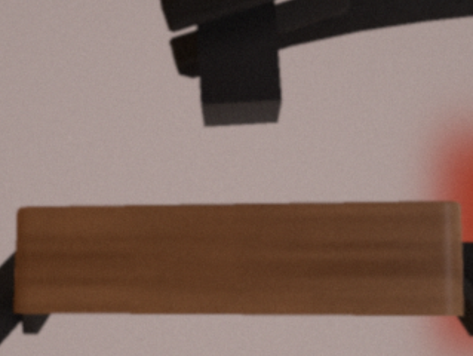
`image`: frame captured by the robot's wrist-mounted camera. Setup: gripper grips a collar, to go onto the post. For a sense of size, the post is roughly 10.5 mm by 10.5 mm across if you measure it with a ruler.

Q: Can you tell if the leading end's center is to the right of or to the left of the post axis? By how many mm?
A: Right, 0.6 mm

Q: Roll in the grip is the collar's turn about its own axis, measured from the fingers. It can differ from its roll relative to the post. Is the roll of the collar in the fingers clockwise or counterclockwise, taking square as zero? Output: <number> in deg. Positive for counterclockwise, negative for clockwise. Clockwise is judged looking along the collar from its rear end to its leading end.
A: +6.3

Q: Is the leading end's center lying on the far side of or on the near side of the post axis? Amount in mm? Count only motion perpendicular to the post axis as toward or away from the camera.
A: Far side, 4.1 mm

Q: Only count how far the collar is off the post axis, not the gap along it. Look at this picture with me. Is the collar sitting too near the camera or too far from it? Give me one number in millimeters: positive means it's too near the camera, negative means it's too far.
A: -4.1 mm
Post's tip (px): [241, 114]

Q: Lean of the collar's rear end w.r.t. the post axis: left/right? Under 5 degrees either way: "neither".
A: neither

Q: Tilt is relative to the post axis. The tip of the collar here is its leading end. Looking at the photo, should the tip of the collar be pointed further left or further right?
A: It should be pointed further left.

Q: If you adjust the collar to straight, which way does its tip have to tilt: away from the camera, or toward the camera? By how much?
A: Away from the camera, 2.5 degrees

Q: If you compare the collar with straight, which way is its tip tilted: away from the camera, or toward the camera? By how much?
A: Toward the camera, 2.5 degrees
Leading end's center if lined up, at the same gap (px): [247, 221]
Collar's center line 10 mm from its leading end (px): [252, 297]
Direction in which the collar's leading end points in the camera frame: [0.00, -1.00, 0.08]
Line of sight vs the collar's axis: 84.5 degrees

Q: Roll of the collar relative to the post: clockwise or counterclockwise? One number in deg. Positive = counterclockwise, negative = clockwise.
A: +7.6

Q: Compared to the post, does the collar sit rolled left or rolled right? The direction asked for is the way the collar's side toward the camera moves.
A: Left
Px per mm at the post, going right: 7.3
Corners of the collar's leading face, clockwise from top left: [9, 206], [465, 200], [414, 238], [129, 240]
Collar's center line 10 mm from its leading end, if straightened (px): [257, 297]
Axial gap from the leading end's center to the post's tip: 14.8 mm
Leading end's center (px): [252, 225]
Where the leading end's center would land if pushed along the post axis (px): [246, 122]
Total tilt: 4.5 degrees
